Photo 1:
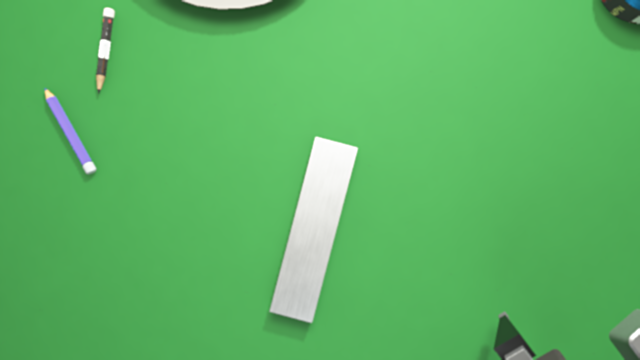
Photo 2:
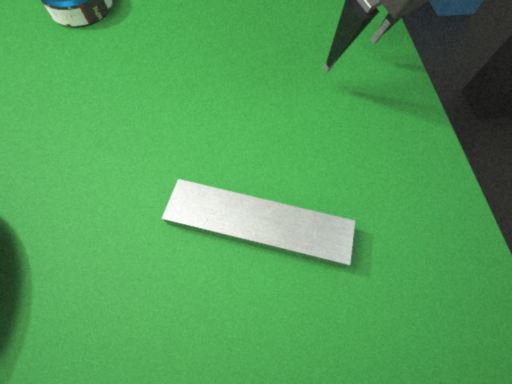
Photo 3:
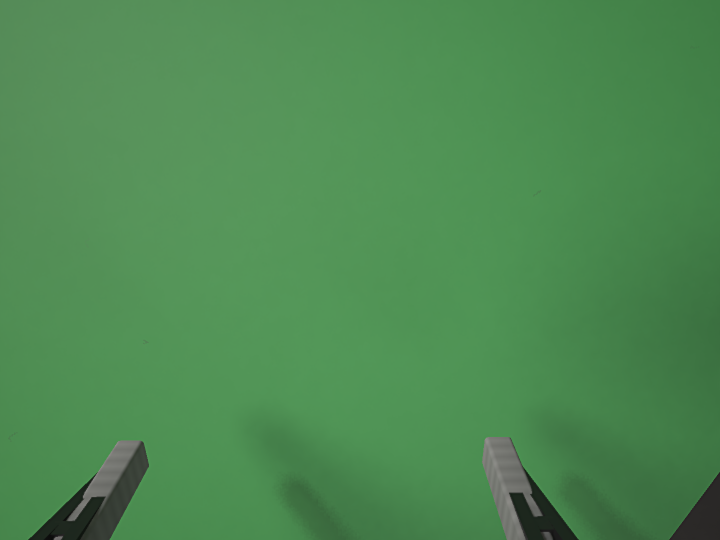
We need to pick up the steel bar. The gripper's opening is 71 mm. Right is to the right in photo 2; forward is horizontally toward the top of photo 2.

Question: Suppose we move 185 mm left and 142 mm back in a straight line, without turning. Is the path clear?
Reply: Yes.
